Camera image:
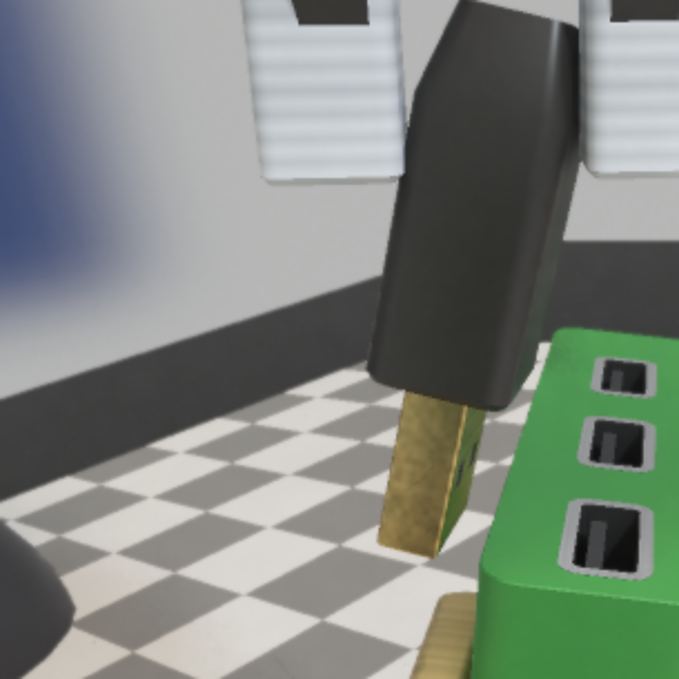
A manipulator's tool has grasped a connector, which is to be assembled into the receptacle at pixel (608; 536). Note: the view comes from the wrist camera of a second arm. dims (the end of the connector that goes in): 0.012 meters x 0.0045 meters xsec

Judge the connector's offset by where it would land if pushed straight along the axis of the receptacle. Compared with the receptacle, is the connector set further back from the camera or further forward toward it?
Further forward
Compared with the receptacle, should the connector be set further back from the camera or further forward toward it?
Further back
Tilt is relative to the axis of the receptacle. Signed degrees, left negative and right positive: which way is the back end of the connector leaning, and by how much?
+7°
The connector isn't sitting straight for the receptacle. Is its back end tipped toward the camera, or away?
Away
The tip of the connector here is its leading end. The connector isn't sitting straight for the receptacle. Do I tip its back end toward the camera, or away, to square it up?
Toward
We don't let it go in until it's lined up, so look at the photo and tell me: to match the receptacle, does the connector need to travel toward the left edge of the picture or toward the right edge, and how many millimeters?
Toward the right edge, 14.7 mm
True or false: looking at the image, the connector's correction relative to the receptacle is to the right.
True
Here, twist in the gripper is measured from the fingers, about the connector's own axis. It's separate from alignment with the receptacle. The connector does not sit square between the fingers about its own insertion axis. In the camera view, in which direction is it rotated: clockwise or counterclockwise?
Clockwise
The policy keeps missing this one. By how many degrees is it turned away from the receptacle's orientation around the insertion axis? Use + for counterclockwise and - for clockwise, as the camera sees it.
-3°
